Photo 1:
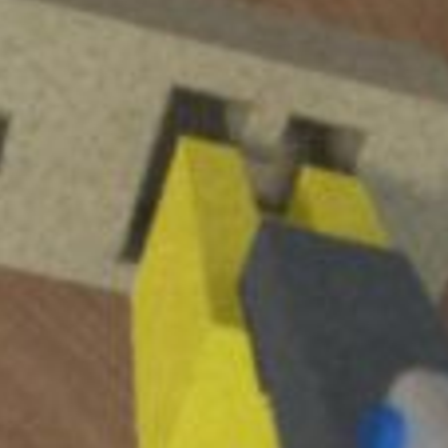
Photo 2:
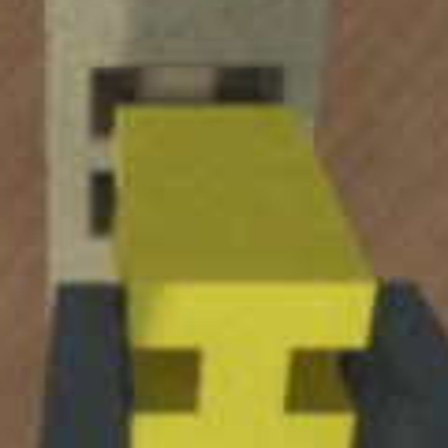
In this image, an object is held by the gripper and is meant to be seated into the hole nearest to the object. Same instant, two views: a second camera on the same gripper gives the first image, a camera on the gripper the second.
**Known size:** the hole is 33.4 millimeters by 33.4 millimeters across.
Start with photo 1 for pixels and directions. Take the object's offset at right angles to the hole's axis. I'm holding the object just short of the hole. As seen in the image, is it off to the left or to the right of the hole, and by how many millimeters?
To the left, 1 mm

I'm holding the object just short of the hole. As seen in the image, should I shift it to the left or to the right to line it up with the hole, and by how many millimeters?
To the right, 1 mm

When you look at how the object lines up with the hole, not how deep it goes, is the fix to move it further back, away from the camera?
No
